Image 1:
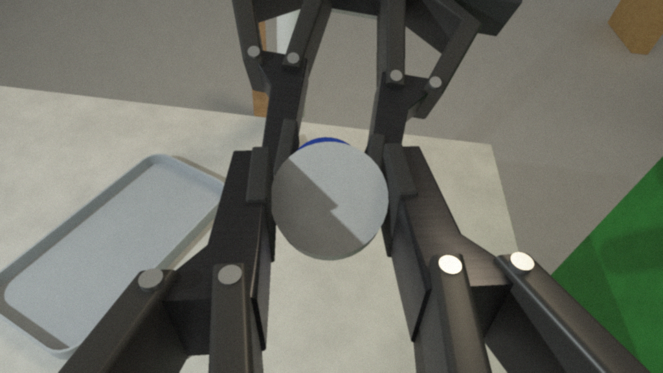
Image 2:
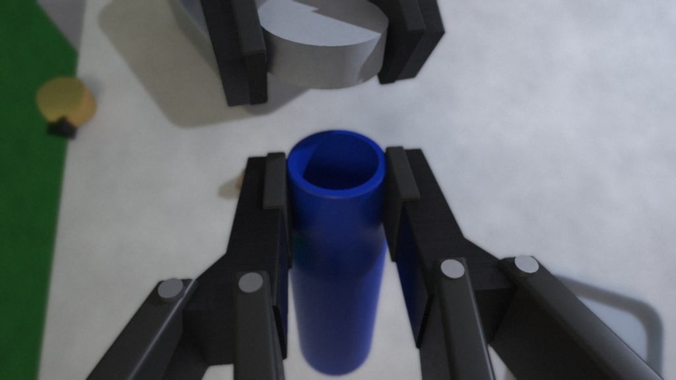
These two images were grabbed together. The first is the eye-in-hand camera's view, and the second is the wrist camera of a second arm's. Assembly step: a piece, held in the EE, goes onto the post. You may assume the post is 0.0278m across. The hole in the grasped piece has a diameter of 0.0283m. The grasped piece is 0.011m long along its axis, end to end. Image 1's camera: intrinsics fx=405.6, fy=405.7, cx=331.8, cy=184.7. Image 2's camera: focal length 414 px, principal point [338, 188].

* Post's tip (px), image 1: [327, 171]
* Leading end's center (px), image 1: [329, 206]
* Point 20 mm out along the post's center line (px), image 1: [329, 150]
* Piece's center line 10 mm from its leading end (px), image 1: [329, 197]
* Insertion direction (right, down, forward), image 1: [-0.05, 0.30, 0.95]
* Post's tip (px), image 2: [337, 159]
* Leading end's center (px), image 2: [321, 57]
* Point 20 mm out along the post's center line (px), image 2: [337, 97]
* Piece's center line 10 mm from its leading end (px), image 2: [323, 20]
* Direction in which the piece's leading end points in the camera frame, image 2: [-0.06, 0.71, 0.70]
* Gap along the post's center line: 20.6 mm
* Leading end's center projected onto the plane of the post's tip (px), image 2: [323, 120]
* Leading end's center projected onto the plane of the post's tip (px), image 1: [326, 220]
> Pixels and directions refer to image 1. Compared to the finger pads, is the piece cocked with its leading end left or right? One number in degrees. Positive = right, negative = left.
+3
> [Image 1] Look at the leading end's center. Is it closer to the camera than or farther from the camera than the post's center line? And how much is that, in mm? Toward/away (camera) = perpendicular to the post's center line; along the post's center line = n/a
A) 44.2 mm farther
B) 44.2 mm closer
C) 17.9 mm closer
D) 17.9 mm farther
C
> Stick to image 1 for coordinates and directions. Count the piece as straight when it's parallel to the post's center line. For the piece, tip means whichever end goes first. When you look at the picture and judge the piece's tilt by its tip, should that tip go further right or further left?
The tip should go further left.
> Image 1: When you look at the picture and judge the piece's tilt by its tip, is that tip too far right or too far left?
The tip is too far right.
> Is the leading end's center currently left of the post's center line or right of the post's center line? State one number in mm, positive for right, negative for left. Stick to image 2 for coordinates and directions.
-3.9
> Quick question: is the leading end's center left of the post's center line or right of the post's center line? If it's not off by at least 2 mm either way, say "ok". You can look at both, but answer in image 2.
Left
